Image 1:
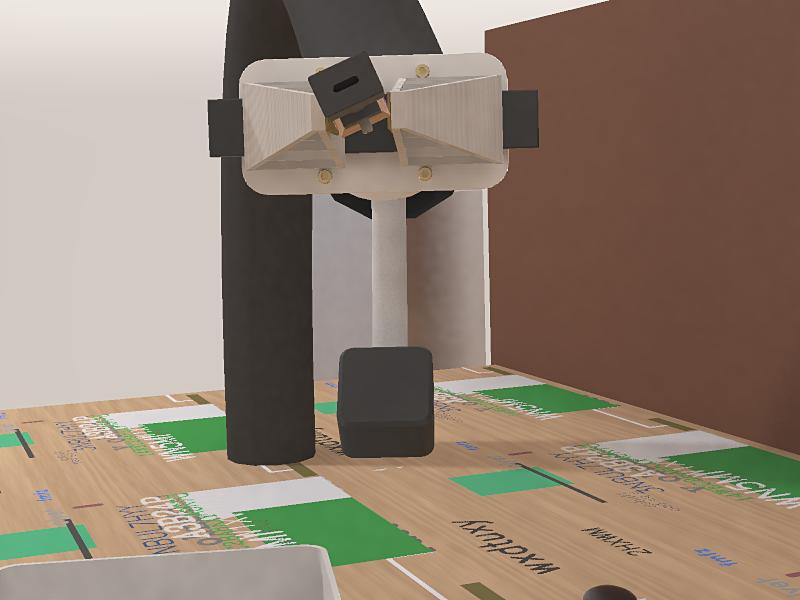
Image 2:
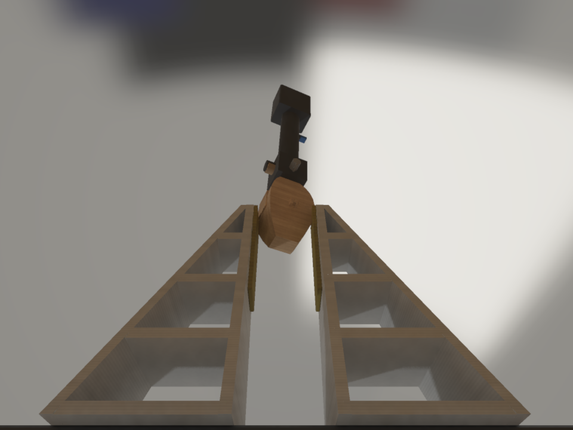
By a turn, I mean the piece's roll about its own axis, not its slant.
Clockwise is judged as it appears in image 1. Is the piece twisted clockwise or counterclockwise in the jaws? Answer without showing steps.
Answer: counterclockwise
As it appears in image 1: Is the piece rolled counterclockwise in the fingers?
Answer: yes
